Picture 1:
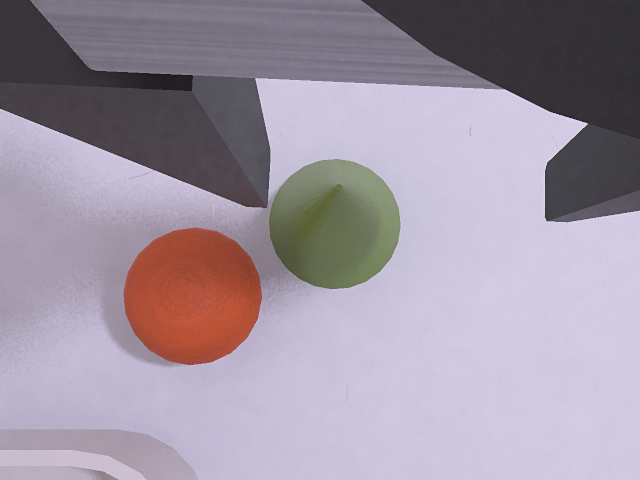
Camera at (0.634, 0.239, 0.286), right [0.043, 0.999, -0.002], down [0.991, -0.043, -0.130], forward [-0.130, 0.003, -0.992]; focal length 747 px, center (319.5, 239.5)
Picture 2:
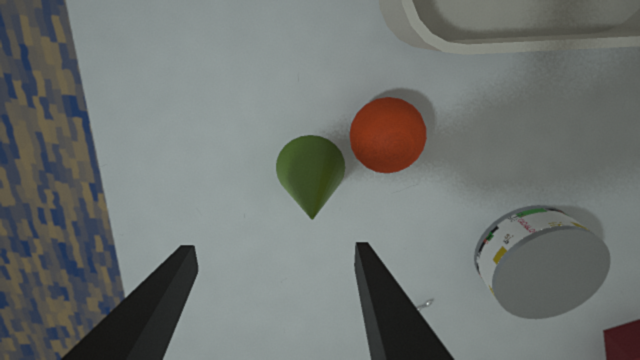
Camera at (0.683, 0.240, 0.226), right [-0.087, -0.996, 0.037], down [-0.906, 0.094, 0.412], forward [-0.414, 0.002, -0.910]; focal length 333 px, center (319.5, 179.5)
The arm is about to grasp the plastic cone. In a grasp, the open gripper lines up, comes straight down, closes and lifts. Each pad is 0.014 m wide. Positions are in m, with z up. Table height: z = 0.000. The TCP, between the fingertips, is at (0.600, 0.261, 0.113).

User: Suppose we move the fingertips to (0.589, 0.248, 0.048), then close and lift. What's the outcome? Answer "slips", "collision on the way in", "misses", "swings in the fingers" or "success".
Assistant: success

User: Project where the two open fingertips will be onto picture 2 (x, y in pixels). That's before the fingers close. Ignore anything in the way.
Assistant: (255, 202) and (363, 200)
